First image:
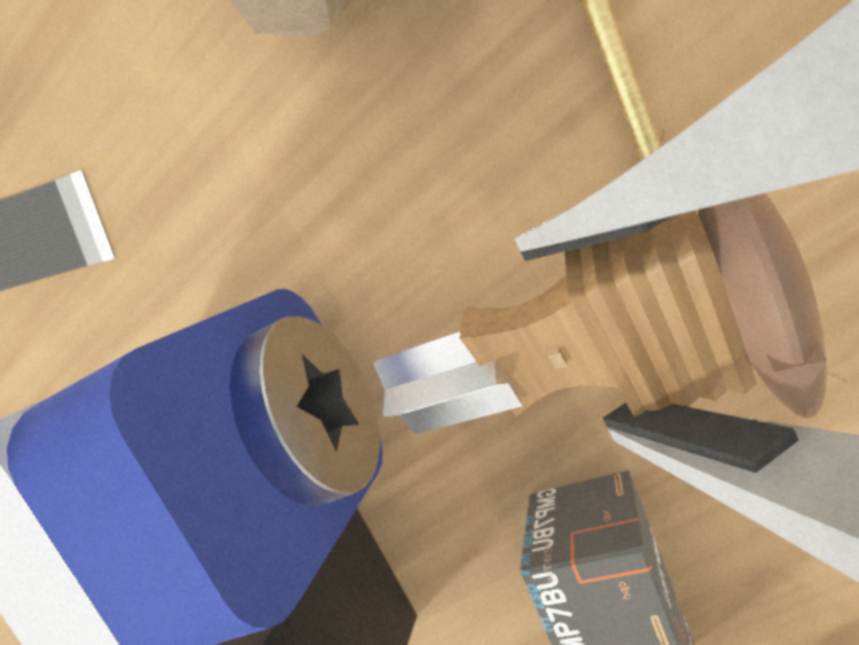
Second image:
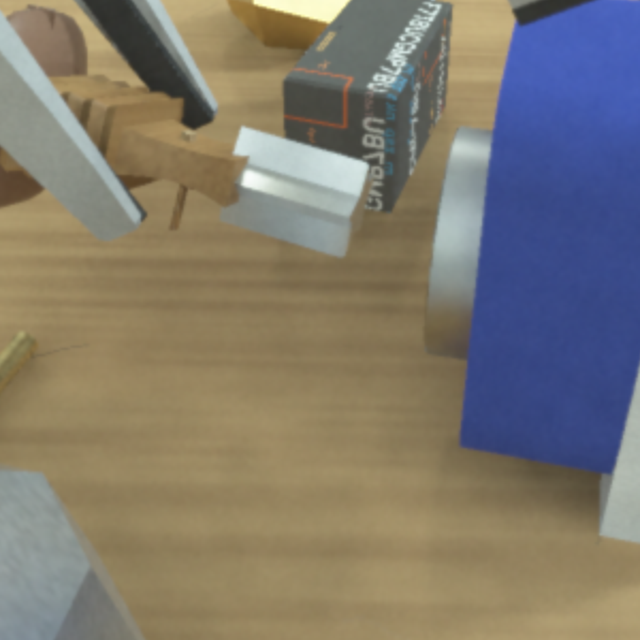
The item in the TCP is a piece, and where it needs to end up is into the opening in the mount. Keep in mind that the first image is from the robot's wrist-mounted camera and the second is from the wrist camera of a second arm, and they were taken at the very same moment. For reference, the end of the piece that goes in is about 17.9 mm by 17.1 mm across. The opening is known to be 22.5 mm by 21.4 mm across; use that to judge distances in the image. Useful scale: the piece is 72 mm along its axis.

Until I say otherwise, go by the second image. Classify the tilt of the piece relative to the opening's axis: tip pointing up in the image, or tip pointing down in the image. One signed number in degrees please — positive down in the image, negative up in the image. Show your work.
Tip at [359, 209]
50 mm back along its center line: [108, 134]
If it were straight, that would be at [102, 171]
The difference has a component of 37.5 px up in the image
At about 5.29 px/mm, that's 37.5 / 5.29 = 7.1 mm
Its back end leans asin(7.1 / 50) = 8° that way, so its tip points down in the image
So: 8
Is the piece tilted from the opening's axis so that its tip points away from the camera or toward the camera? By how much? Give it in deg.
Away, 1°
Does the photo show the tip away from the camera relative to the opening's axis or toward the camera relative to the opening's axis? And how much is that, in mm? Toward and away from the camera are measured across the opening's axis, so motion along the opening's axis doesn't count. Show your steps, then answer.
The second image: tip at [359, 209], opening at [443, 239]
The first image: tip at [398, 391], opening at [327, 400]
Let g be the gap along the axis, d the offset away from the second image's camera, and s the offset downward in the second image
s ≈ -3.2 mm
In the second image it looks 15.8 mm out along the axis: 1.0 g - 0.08 d = 15.8
In the first image it looks 4.2 mm across the axis (down is positive): 0.67 d - 0.74 s = 4.2
Solving: g = 16.0 mm, d = 2.7 mm
So: Away, 2.7 mm
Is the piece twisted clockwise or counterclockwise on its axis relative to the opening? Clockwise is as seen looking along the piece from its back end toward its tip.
Counterclockwise
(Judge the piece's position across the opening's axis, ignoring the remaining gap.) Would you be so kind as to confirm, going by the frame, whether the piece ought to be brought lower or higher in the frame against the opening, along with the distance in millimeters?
Lower, 3.2 mm
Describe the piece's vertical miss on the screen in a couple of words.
Too far up
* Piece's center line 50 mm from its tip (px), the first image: [644, 315]
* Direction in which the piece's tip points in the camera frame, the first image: [-0.85, 0.31, 0.43]
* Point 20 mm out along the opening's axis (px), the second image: [333, 222]
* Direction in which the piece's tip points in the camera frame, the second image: [0.95, 0.28, -0.14]
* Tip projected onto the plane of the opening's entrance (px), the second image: [447, 221]
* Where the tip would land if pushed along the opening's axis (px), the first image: [335, 418]
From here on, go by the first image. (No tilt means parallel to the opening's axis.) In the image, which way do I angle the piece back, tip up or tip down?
Tip down
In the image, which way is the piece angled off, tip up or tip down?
Tip up
